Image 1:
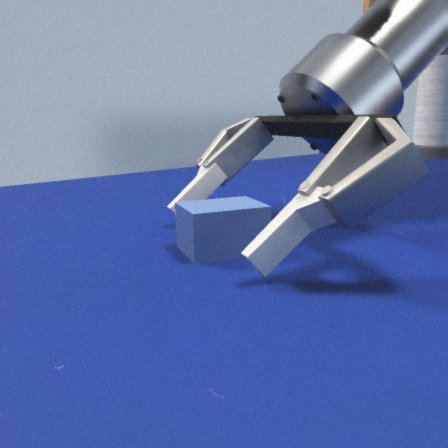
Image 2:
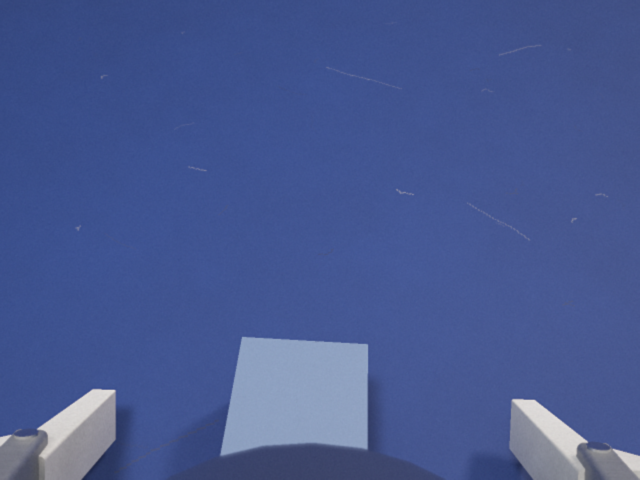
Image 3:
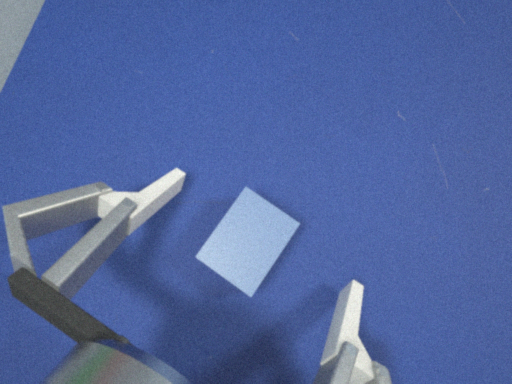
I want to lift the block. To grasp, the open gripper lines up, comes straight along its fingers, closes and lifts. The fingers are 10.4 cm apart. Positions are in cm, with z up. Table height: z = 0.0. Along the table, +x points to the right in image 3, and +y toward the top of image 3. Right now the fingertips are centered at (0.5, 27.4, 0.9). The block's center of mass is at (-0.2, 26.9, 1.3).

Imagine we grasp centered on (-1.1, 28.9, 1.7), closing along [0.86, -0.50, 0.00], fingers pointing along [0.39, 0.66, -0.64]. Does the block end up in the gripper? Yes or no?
Yes
